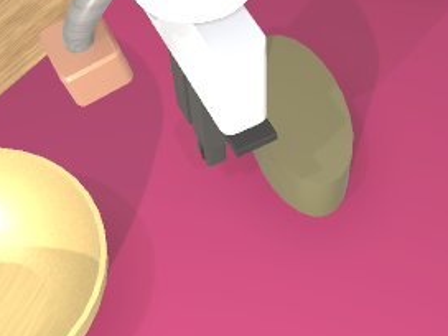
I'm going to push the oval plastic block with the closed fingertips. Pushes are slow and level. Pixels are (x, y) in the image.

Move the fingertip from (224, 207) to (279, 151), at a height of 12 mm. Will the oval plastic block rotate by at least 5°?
No
